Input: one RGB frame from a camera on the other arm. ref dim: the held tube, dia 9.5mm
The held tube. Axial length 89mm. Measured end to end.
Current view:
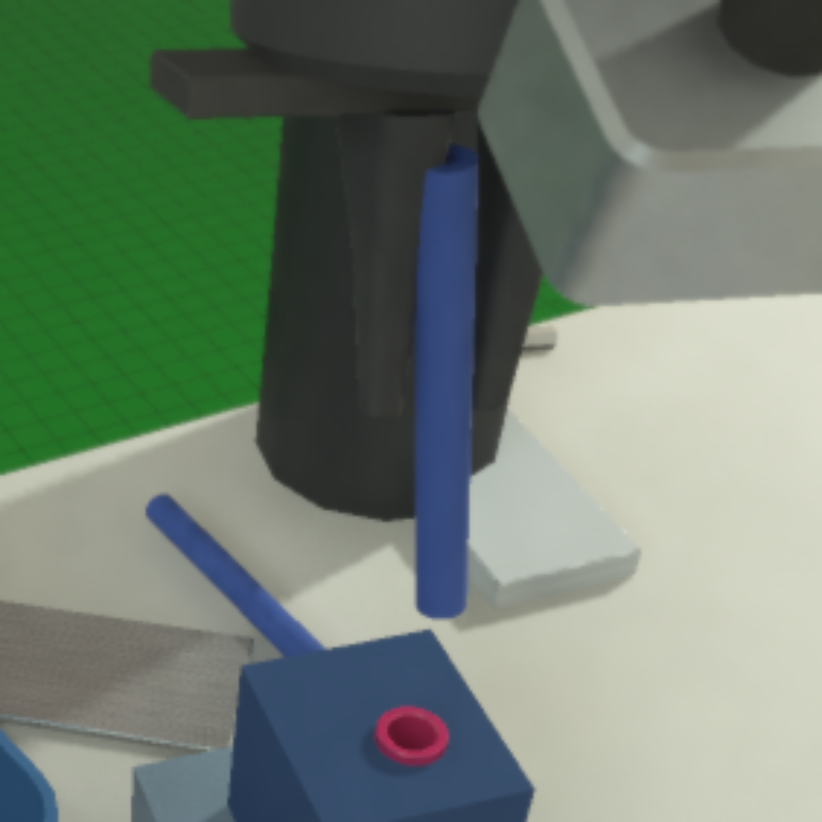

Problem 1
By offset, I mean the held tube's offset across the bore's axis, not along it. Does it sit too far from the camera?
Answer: No.

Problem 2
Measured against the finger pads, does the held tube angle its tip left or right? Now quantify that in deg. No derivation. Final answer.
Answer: Right, 10°

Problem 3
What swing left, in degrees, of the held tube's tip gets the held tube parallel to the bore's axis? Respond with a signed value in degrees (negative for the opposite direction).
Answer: 8

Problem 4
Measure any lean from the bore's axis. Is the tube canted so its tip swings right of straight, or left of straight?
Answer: Right
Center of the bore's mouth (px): [412, 730]
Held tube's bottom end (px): [440, 603]
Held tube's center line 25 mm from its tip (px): [442, 494]
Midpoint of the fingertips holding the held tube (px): [433, 408]
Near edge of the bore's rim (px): [409, 747]
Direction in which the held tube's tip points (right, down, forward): [0.12, 0.75, 0.65]
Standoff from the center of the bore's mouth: 35 mm
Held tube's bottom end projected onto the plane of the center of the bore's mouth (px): [414, 736]
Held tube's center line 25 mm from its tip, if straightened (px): [461, 495]
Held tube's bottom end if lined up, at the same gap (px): [438, 597]
